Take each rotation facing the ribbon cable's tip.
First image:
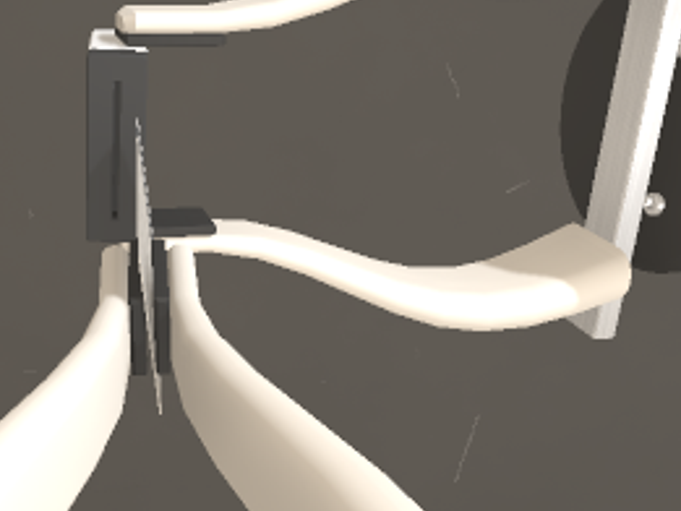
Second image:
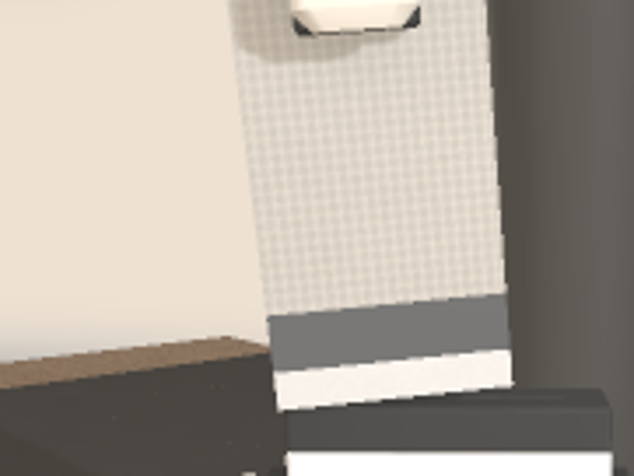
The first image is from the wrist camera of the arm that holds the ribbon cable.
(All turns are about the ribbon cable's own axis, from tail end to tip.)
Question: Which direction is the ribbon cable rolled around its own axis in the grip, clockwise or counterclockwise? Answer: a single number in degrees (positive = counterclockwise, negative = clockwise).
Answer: -5
